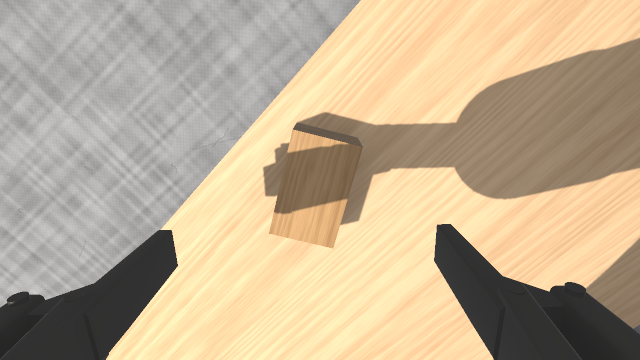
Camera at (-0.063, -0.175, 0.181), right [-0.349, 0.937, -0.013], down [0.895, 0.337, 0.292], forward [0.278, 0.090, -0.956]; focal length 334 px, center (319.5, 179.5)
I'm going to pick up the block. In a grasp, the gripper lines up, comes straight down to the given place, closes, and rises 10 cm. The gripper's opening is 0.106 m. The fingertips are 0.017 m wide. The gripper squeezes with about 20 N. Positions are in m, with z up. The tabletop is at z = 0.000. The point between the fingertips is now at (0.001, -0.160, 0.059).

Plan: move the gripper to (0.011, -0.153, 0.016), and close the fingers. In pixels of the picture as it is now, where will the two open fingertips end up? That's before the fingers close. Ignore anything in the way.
(217, 230) and (413, 226)

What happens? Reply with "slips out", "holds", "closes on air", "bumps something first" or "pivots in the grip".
holds

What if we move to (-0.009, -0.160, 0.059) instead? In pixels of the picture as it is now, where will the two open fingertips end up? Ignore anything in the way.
(180, 227) and (446, 221)

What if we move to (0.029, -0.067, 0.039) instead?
(355, 334) and (564, 331)

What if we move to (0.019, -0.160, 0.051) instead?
(173, 274) and (410, 270)

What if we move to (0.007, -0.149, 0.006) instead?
(230, 219) and (417, 215)

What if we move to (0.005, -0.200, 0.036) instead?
(110, 206) and (337, 200)

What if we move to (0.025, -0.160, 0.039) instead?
(181, 270) and (399, 266)
